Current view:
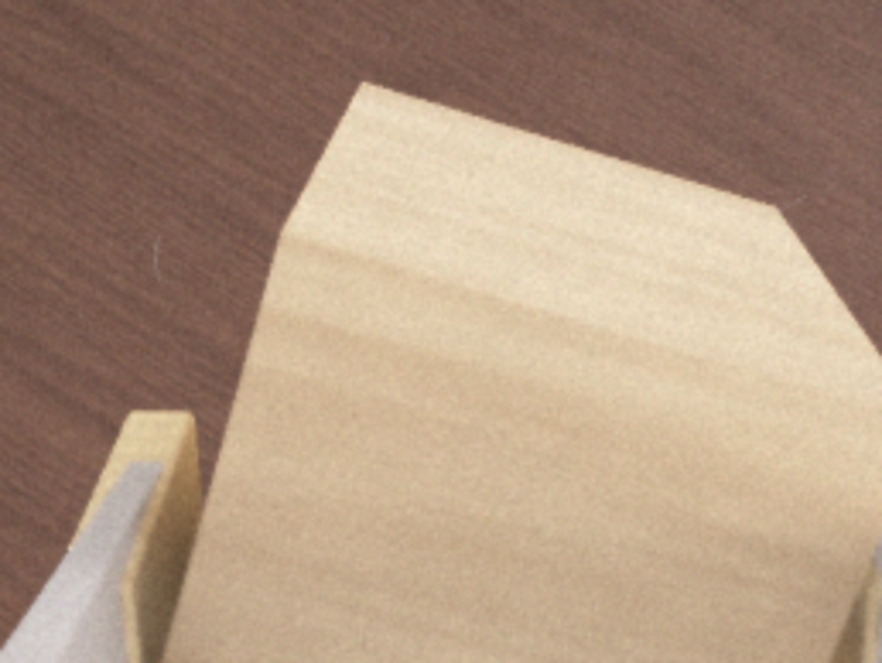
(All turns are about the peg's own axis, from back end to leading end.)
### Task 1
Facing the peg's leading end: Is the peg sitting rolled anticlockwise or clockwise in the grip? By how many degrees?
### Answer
17° anticlockwise
